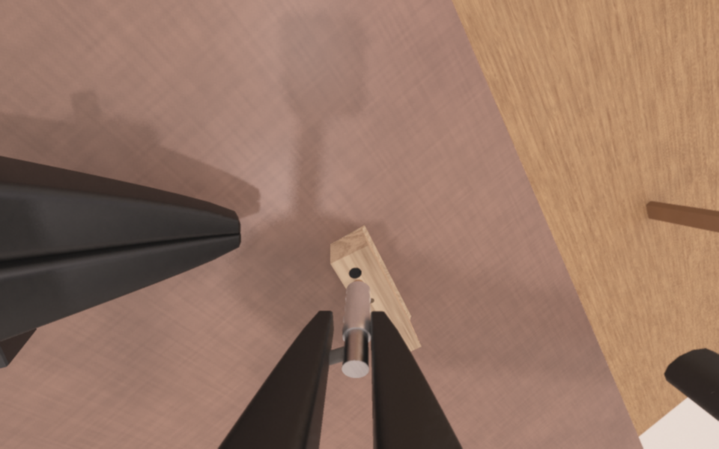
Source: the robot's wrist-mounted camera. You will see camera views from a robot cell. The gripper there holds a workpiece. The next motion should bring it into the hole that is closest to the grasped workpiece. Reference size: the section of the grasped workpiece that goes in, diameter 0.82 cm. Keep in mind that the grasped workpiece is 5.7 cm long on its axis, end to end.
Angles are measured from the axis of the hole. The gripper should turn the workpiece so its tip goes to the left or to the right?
So the tip goes to the left.

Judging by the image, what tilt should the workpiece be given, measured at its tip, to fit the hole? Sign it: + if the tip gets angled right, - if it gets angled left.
-8.7°

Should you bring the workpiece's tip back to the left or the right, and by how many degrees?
The left, 8.7°

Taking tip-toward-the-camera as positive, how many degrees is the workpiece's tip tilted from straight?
3.1 degrees
